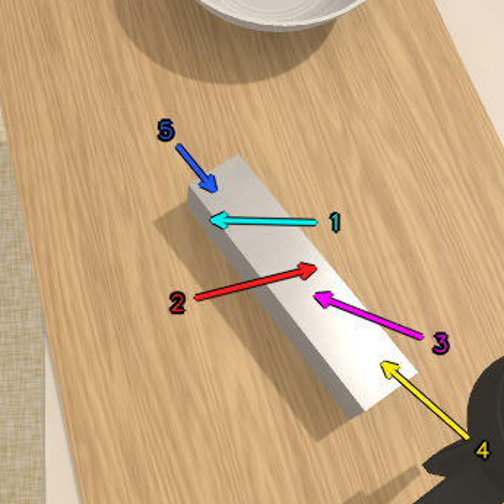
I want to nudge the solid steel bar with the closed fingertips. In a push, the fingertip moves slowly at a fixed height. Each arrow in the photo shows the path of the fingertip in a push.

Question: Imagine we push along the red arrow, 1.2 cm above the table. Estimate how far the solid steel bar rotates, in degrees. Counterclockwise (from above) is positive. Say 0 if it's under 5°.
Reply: -22
